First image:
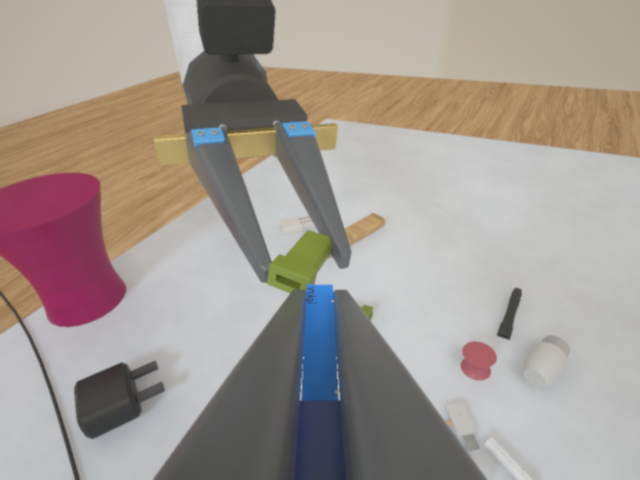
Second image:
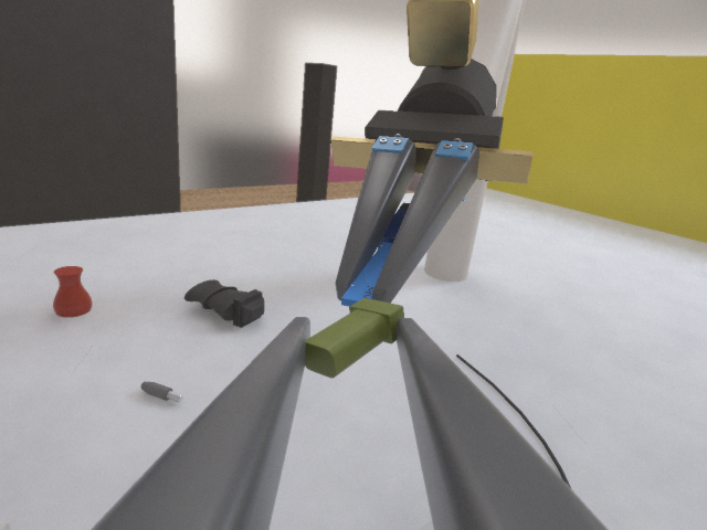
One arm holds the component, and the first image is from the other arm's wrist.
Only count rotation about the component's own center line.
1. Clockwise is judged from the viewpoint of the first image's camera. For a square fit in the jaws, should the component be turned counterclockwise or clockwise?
counterclockwise
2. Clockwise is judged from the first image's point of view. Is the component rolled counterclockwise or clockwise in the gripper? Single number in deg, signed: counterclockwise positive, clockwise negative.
-10
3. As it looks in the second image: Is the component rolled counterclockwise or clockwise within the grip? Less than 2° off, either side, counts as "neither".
counterclockwise
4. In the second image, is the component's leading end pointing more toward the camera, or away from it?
away
